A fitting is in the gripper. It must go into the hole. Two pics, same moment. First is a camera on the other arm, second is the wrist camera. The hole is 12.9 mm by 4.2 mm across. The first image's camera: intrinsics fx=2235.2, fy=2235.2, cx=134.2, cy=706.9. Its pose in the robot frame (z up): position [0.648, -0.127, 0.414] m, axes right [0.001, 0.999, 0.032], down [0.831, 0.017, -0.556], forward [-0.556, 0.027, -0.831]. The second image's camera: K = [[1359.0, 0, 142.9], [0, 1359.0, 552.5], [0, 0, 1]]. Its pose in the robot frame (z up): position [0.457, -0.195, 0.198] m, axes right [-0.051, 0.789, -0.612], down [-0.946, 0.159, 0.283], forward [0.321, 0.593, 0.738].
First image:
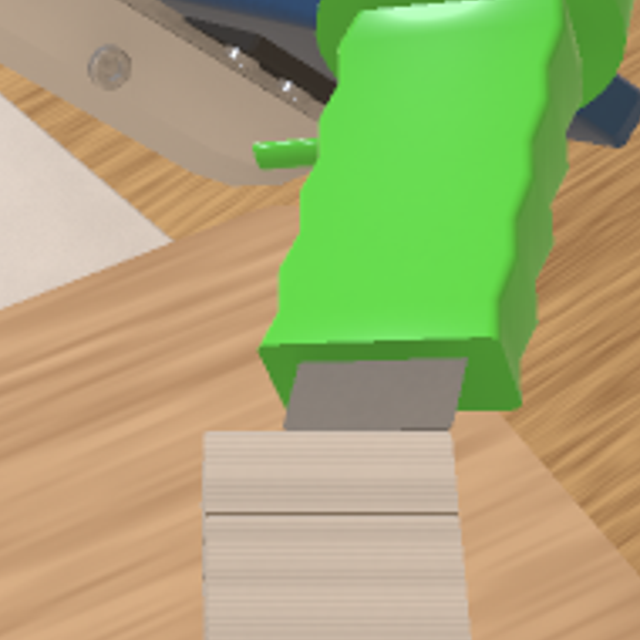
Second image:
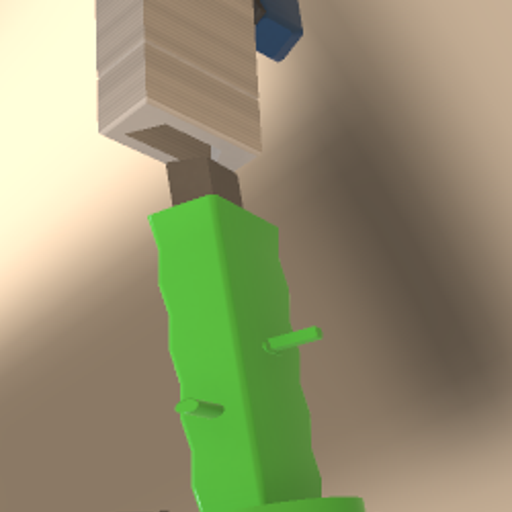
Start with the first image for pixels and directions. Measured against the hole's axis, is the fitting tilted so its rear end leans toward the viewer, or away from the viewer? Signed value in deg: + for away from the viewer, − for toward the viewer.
-3
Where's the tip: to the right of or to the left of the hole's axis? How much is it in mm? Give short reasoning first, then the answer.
Tip at [372, 446], hole at [323, 464]
Gap along the axis ≈ 1.7 mm
Pushed straight in, it lands at [374, 465]
Its miss has a component of 50.8 px to the right
Scale that way ≈ 14.33 px/mm
Offset = 50.8 / 14.33 = 3.5 mm
So: right, 3.5 mm
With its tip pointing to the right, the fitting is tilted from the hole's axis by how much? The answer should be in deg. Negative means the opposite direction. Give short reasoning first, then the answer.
Tip at [372, 446]
30 mm back along its center line: [447, 127]
If it were straight, that would be at [351, 141]
The difference has a component of 95.8 px to the right
At about 13.1 px/mm, that's 95.8 / 13.1 = 7.3 mm
Its rear end leans asin(7.3 / 30) = 14° that way, so its tip points to the left
So: -14
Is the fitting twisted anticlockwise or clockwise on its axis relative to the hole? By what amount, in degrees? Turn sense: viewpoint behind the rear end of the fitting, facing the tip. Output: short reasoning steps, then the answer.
Across its tip, its midline runs from [296, 447] to [451, 445]
Matched to the hole, that would run from [293, 431] to [452, 462]
So it's rolled about 20° clockwise
So: clockwise, 20°
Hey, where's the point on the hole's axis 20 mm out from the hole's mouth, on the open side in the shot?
[311, 252]
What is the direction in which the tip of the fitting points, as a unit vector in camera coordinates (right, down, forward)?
[-0.24, 0.87, -0.44]
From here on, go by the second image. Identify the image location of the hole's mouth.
[181, 146]
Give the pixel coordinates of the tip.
[206, 170]
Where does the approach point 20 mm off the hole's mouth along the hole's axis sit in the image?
[188, 310]
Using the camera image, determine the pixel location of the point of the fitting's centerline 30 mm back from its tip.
[250, 432]
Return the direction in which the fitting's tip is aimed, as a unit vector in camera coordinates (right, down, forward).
[-0.16, -0.98, 0.08]
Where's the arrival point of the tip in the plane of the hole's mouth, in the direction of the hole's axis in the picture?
[205, 157]
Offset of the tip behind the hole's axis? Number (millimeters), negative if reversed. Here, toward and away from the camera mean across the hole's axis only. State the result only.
2.4
